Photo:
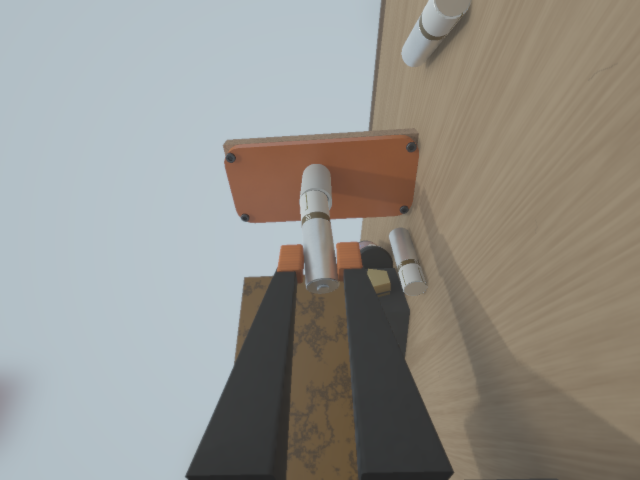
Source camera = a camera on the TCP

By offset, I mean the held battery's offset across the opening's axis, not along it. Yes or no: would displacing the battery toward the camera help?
No
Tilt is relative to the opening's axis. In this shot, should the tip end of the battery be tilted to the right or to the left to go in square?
It should be tilted to the right.
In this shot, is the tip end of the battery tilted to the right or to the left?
It's tilted to the left.
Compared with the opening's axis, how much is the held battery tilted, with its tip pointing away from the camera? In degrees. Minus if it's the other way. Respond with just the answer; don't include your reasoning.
-18
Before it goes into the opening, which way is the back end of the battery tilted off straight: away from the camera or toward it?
The back end is tilted 18° away from the camera.
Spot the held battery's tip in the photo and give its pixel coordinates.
(313, 199)
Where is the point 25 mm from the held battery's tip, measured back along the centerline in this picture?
(317, 238)
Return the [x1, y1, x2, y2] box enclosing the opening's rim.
[301, 190, 329, 214]
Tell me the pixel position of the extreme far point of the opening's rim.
(315, 214)
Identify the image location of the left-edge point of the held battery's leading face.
(299, 200)
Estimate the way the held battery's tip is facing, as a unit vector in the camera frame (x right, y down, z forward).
[-0.09, -0.81, 0.58]
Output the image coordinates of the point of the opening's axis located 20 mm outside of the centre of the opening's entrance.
(315, 222)
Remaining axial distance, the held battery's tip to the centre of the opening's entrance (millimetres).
8 mm
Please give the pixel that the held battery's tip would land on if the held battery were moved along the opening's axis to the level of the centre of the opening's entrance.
(313, 193)
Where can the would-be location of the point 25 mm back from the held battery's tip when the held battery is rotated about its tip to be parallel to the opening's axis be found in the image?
(312, 226)
